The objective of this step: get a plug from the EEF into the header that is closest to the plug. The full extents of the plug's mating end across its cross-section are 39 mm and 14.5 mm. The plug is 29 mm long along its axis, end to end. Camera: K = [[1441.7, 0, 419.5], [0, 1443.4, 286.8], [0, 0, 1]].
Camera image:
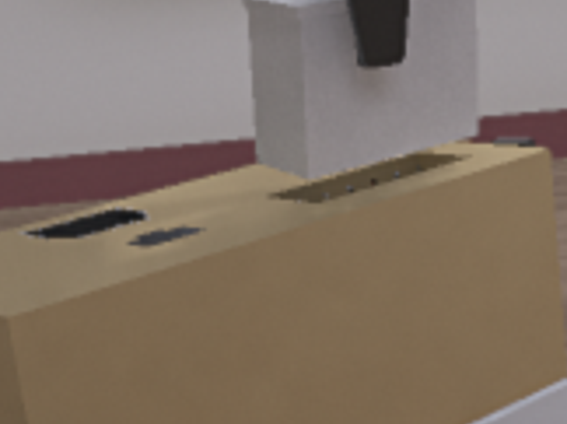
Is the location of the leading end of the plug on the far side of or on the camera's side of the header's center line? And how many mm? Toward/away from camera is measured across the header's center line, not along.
Hard to tell from this view: somewhere between 13.0 mm to the camera's side and 1.0 mm to the far side. A closer look or another angle would help.
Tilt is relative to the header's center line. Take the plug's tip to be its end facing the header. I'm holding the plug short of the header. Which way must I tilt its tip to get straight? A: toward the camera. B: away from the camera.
A
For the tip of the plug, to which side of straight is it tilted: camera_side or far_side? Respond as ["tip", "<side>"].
["tip", "far_side"]
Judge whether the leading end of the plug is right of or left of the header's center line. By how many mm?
right, 0.2 mm
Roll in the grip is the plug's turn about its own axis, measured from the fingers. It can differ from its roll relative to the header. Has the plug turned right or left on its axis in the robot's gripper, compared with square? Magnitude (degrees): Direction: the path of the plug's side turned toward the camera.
right, 26°
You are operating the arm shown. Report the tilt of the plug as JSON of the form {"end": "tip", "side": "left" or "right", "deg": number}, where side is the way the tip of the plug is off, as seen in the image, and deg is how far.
{"end": "tip", "side": "left", "deg": 4}
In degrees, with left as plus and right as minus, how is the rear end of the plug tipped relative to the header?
-4°
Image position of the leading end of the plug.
[370, 149]
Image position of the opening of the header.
[371, 176]
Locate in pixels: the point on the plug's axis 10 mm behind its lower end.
[368, 94]
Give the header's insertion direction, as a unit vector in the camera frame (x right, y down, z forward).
[0.10, 0.96, 0.27]
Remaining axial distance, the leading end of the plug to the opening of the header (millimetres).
5.8 mm
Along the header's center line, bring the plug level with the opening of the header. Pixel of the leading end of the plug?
[373, 181]
